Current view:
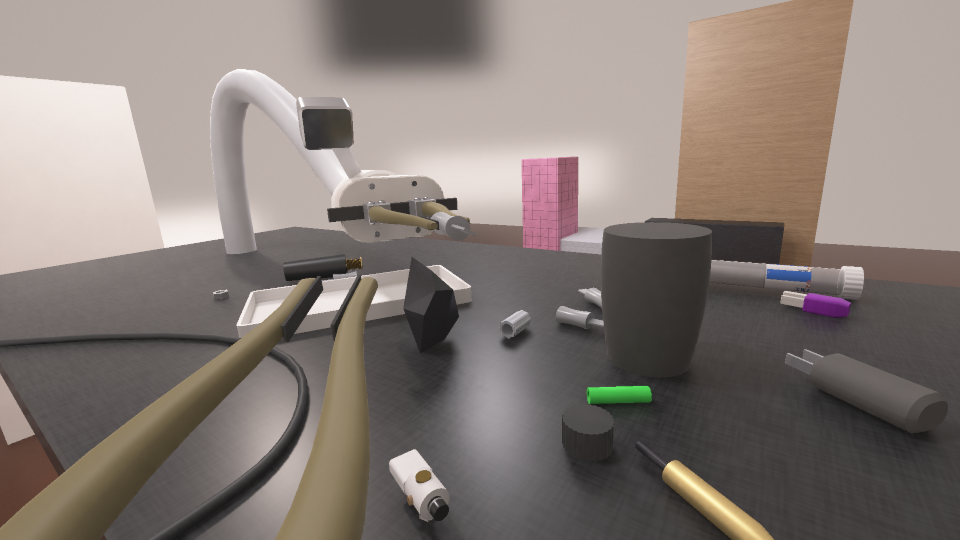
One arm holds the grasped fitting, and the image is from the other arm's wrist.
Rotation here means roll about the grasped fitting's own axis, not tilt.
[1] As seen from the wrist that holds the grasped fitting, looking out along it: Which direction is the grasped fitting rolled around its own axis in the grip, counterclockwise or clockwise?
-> Counterclockwise
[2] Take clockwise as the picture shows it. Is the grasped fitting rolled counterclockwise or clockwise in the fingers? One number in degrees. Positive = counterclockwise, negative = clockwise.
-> -30
